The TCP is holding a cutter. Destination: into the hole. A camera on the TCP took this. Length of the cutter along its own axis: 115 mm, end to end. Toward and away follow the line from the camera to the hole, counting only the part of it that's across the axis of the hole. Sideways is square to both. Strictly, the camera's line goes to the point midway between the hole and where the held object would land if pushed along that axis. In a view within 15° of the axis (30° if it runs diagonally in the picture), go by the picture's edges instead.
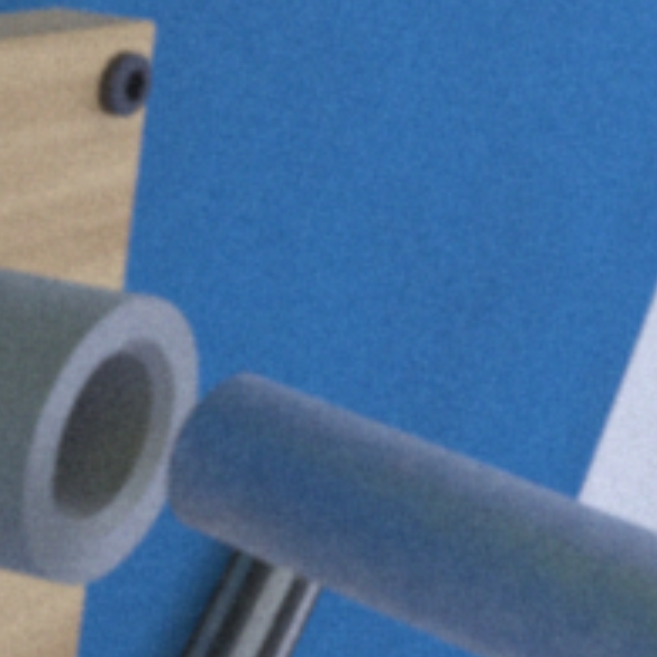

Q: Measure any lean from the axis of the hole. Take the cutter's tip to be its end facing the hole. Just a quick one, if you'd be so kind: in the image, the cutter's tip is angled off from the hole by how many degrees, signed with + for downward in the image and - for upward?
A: -8°
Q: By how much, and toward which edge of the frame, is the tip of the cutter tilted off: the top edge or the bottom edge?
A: 8° toward the top edge
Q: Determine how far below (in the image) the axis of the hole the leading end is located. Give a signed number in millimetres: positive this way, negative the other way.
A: -1
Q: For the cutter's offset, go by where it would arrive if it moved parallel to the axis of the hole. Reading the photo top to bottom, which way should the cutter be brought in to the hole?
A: Toward the bottom
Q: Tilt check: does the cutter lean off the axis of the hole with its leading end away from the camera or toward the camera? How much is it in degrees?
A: 6 deg away
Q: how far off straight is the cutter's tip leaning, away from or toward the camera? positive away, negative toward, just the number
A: +6°
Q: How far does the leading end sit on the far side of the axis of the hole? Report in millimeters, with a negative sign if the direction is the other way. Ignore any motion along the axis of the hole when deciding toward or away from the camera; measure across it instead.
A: 1
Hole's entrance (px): (116, 437)
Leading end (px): (210, 444)
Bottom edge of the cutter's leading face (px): (185, 505)
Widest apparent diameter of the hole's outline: 177 px
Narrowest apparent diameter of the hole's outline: 86 px
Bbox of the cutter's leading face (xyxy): [167, 384, 251, 505]
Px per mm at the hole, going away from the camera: 7.9
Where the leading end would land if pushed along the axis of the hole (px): (127, 426)
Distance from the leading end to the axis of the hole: 1 mm
